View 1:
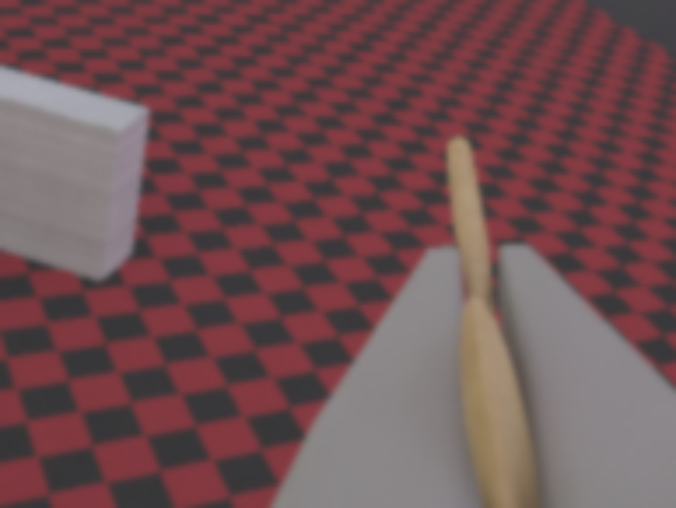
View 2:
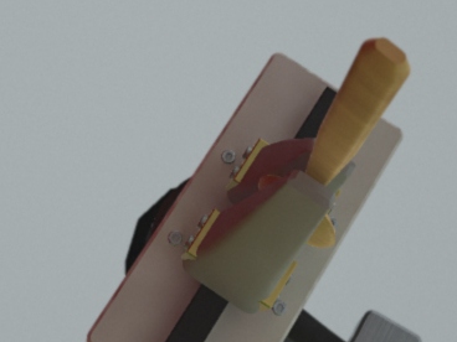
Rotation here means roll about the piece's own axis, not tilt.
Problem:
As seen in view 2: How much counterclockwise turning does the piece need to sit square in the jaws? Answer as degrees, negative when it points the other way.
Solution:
9.5
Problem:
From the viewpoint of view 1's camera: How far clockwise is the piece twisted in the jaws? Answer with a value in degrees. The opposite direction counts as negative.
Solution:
-9.5
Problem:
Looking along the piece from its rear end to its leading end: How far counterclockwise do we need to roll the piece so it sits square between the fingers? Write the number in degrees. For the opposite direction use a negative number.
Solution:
-9.5
